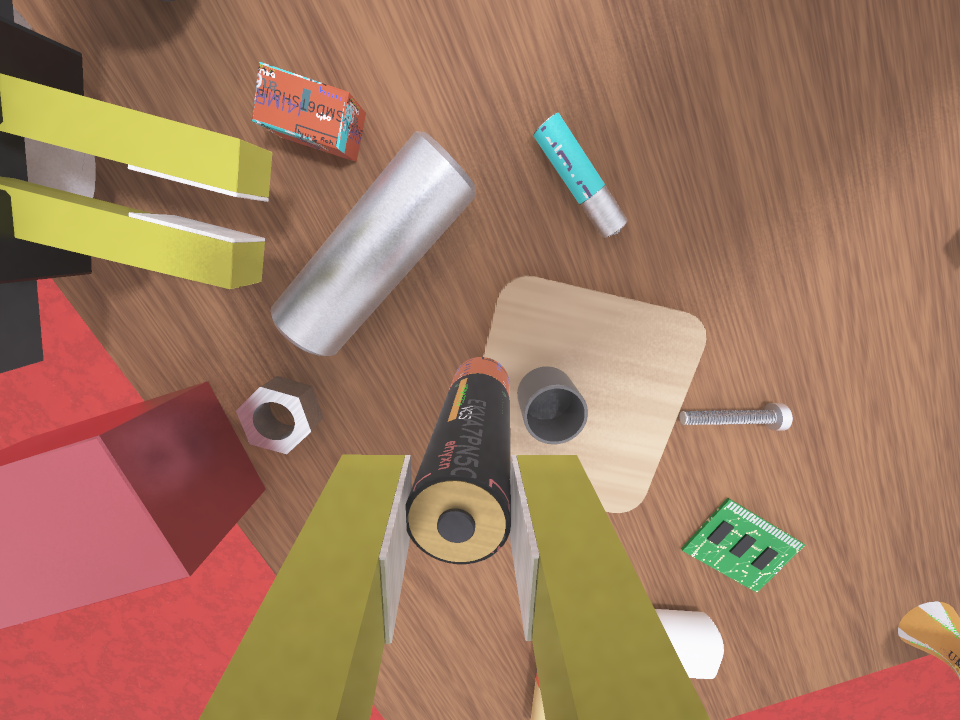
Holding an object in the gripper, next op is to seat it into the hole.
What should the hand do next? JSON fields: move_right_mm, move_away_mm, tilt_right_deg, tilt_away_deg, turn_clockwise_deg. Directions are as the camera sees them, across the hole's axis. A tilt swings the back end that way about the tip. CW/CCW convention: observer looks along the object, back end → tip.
{"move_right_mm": 21.2, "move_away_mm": 22.5, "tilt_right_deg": 5, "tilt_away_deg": 0, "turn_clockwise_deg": 0}
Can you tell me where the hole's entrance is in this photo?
(555,415)
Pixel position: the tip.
(481,383)
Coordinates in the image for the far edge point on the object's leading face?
(489,408)
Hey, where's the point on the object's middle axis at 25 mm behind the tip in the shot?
(475,417)
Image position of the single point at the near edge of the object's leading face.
(473,357)
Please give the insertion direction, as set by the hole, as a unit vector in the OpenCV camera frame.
[-0.01, -0.28, 0.96]
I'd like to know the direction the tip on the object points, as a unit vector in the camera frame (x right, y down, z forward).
[0.07, -0.31, 0.95]
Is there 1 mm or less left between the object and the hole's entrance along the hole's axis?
No
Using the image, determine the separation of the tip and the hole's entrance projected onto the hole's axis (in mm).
8.9
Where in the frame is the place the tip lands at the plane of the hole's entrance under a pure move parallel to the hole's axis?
(481,374)
